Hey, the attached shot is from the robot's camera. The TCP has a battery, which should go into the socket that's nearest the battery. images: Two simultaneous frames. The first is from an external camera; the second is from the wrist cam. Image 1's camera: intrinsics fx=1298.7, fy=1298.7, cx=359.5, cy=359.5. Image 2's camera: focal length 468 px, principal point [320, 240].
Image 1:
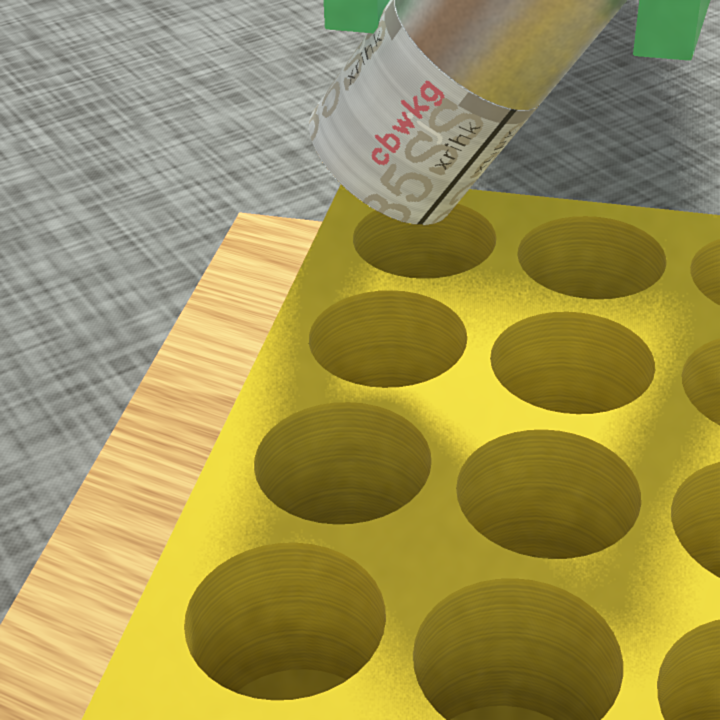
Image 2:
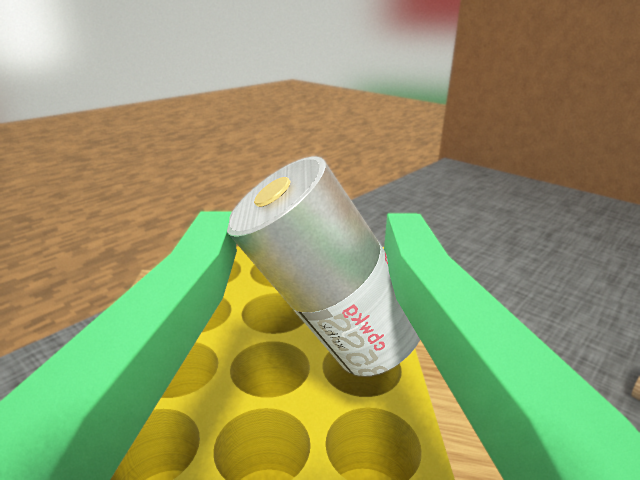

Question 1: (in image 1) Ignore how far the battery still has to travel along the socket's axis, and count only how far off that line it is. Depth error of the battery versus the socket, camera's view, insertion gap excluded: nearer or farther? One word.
nearer
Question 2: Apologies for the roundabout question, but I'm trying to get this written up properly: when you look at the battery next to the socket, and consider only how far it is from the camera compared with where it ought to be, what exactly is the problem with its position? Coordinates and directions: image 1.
It's too close to the camera
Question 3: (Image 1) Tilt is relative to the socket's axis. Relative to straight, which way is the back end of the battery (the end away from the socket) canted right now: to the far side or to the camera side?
Camera side
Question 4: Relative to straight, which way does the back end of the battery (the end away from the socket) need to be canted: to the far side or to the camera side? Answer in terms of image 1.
Far side
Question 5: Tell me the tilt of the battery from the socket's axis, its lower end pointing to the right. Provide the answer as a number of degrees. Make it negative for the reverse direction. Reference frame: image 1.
-33
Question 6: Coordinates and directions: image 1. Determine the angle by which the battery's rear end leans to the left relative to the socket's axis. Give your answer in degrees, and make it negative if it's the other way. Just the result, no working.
-33
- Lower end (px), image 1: [380, 162]
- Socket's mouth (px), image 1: [387, 336]
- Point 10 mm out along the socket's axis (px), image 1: [387, 300]
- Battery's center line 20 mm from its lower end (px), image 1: [438, 87]
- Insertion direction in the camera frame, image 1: [0.03, 0.78, 0.63]
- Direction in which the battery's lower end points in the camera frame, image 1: [-0.53, 0.61, 0.59]
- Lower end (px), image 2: [380, 333]
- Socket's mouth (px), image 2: [373, 444]
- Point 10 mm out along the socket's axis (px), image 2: [375, 425]
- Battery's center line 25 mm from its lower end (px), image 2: [341, 282]
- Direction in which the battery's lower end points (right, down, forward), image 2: [0.53, 0.72, 0.45]
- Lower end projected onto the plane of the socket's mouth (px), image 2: [370, 432]
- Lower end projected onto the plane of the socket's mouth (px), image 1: [384, 351]
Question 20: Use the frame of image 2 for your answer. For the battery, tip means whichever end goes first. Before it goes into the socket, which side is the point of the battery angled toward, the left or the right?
It's angled toward the right.
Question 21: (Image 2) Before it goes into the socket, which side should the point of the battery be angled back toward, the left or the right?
It should be angled back toward the left.
